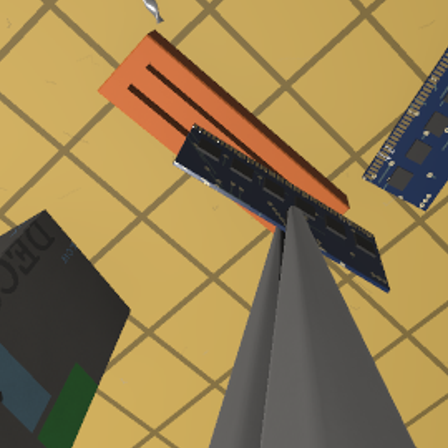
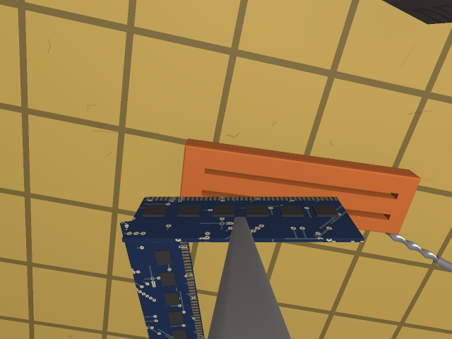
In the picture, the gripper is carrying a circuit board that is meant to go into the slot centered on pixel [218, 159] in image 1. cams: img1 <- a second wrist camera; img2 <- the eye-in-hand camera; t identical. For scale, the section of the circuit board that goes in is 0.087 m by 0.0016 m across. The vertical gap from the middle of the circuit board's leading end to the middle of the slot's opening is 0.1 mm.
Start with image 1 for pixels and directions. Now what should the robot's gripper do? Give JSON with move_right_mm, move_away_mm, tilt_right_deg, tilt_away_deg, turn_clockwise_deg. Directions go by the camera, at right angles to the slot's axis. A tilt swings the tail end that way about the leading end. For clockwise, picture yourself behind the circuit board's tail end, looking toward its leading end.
{"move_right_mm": -28.1, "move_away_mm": -5.7, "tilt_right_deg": 0, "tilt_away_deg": 0, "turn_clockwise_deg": 8}
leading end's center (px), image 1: (286,182)
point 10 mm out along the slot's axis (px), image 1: (214,171)
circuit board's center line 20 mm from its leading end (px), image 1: (286,209)
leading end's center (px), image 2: (240,197)
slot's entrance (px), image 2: (302,183)
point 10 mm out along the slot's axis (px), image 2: (307,194)
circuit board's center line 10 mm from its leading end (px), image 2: (241,208)
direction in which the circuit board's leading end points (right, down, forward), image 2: [0.00, -0.37, 0.93]
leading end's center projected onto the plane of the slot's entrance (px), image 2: (240,197)
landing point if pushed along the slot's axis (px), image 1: (286,181)
